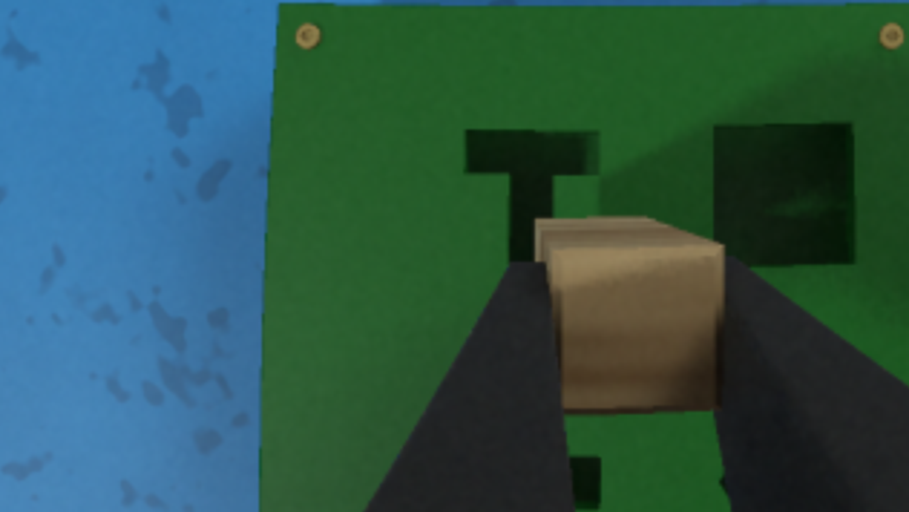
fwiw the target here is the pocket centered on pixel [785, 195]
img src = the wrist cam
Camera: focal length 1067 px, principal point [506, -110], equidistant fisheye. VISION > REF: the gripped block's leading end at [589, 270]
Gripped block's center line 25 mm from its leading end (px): [606, 292]
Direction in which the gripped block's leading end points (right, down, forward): [0.00, 0.25, 0.97]

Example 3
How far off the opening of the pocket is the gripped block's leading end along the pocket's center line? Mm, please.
Hard to tell when looking along the axis: roughly 3 to 21 mm. A side view would settle it.
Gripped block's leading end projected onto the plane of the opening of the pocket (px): [589, 266]

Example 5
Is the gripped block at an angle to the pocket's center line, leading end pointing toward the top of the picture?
Yes

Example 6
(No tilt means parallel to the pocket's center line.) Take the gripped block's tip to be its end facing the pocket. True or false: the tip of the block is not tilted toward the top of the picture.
False

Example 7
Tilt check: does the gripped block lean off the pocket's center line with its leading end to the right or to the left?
Left

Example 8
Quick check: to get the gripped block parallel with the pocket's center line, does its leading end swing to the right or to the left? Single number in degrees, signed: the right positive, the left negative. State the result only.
+4

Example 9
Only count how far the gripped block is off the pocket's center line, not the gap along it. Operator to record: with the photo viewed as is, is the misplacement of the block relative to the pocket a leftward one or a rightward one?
Leftward

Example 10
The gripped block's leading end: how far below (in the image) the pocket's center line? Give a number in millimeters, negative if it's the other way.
+9.6

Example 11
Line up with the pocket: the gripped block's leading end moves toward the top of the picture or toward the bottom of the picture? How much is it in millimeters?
9.6 mm up
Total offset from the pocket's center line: 30.8 mm
